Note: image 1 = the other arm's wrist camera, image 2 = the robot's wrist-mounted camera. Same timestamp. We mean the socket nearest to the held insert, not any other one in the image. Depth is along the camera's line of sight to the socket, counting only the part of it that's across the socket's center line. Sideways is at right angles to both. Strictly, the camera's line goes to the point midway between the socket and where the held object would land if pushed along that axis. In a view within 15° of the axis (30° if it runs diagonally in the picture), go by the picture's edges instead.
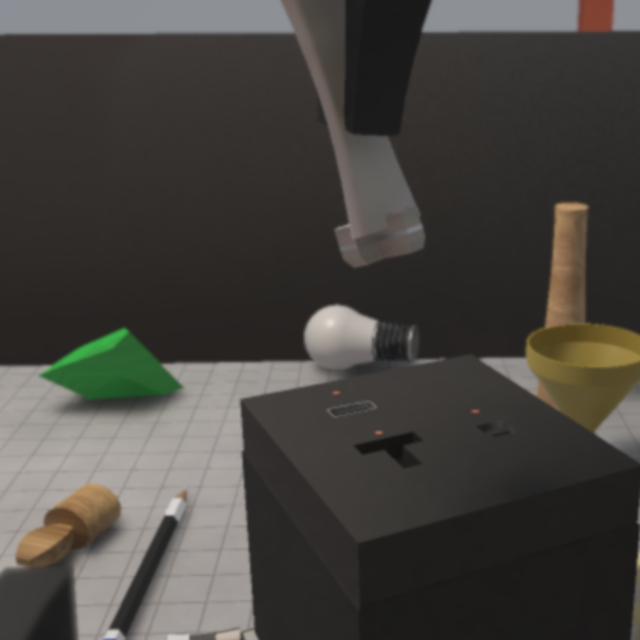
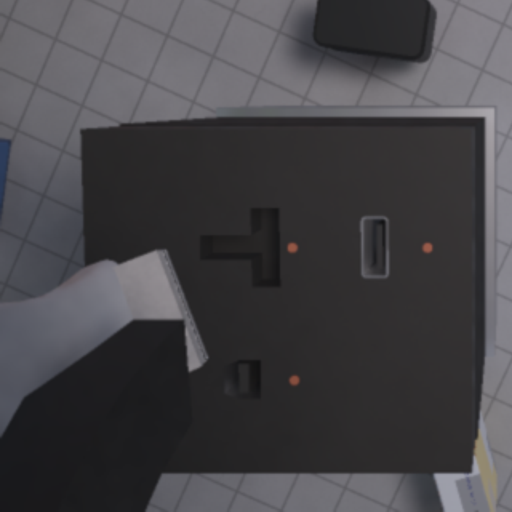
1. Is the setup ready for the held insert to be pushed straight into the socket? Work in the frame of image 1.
Not yet. Swing the held insert's tail end 16° right and 10° toward the camera, pivoting on its tip. Twist it 21° clockwise, as seen from its tail end. Move the held insert 3 mm toward the camera. Then push it straight in.
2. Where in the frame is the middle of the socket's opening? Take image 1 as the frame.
(397, 451)
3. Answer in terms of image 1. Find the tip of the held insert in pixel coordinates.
(395, 254)
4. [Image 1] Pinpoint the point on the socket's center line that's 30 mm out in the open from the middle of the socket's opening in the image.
(396, 340)
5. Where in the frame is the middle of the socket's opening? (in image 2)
(239, 247)
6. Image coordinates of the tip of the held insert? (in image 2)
(130, 326)
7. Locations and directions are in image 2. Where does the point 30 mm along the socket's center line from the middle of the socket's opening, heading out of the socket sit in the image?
(176, 282)
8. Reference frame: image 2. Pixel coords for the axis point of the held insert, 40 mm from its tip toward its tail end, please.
(33, 376)
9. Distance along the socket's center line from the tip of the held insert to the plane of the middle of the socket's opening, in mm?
51 mm
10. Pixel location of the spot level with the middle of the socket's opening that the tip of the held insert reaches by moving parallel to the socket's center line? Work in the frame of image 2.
(251, 252)
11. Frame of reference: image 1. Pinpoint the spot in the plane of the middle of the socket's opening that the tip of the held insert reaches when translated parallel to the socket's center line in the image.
(397, 446)
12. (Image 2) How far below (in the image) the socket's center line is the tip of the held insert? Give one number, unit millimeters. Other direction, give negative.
2
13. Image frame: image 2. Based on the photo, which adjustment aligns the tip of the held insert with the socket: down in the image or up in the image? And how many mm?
up, 2 mm
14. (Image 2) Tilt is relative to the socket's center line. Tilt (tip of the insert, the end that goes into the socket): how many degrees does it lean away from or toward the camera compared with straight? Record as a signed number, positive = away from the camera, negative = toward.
19°
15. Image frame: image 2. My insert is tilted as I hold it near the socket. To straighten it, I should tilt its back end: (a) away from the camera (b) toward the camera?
a
